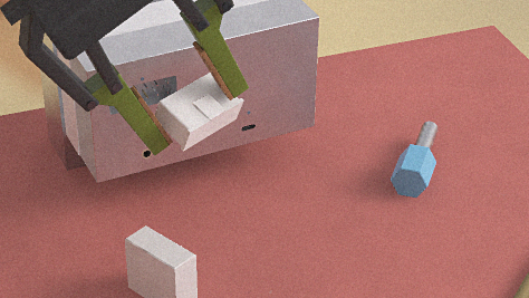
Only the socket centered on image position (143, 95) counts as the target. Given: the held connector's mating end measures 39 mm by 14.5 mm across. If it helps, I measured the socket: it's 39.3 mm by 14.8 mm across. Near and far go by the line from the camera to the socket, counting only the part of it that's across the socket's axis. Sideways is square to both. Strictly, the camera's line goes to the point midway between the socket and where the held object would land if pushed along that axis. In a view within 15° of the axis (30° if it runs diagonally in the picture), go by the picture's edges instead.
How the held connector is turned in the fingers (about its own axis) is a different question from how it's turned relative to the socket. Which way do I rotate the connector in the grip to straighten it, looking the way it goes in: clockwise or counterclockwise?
counterclockwise

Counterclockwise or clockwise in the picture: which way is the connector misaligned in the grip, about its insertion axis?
clockwise

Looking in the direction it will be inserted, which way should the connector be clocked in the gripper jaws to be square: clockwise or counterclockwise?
Counterclockwise

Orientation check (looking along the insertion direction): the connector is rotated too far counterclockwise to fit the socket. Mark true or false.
False

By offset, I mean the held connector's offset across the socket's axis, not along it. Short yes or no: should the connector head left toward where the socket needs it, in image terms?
Yes

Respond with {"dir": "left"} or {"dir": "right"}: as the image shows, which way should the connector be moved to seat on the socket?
{"dir": "left"}

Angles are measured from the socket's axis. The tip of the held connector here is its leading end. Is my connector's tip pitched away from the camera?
No.

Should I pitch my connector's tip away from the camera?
Yes.

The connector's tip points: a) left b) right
a

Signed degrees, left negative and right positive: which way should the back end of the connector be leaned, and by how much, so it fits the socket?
-8°

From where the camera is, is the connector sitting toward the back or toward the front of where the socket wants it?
front

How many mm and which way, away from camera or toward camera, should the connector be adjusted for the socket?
3.1 mm away from the camera.

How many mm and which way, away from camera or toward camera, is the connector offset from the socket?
3.1 mm toward the camera.
